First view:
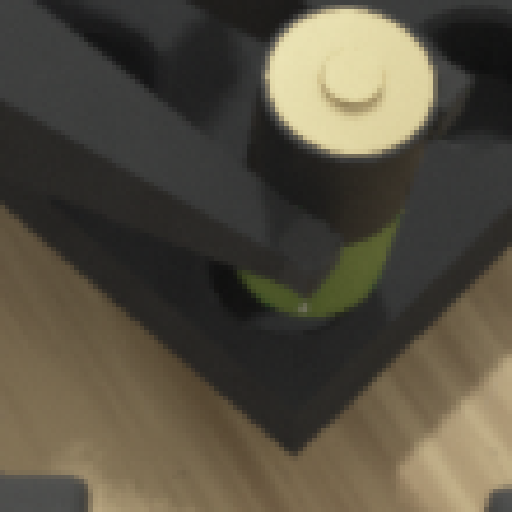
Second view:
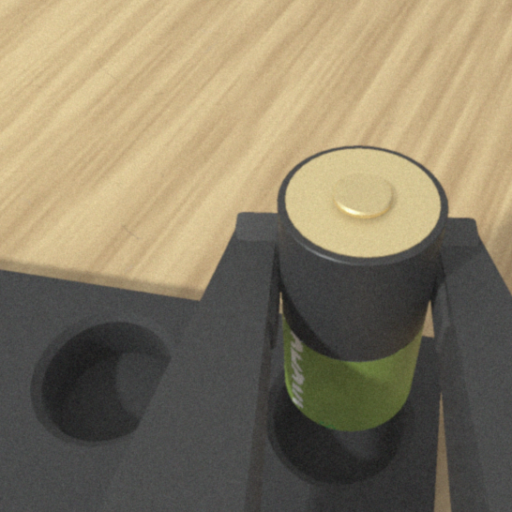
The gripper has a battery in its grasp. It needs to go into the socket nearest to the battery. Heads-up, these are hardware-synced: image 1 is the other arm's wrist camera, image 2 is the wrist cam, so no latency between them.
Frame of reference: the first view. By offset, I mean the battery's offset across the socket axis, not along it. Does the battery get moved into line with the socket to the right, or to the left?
left
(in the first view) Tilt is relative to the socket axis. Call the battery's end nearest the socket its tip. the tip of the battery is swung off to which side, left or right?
left
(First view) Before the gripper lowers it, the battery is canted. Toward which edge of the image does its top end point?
Right
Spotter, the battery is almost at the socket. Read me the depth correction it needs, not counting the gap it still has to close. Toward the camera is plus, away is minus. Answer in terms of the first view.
-3.7 mm
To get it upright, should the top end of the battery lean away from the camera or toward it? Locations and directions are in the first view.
away
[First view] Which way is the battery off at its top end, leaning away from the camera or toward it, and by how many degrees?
Toward the camera, 3°
